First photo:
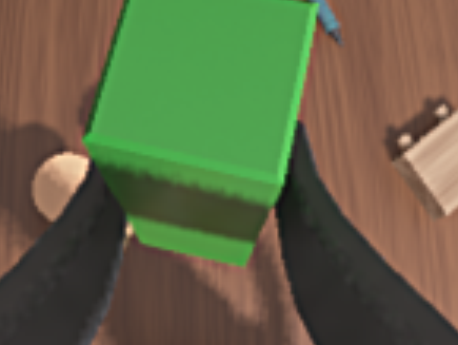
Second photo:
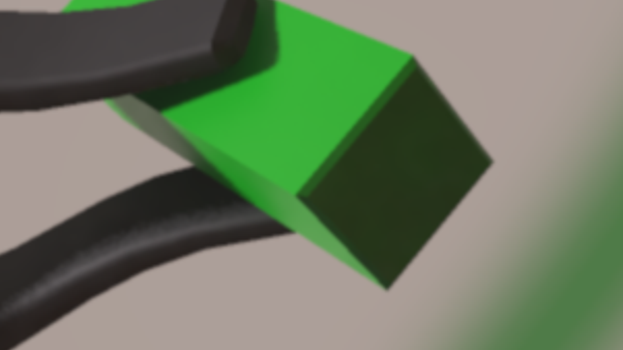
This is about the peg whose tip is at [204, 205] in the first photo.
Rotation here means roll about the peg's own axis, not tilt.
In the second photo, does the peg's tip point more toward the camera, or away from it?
toward
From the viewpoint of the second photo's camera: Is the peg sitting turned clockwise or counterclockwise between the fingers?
counterclockwise
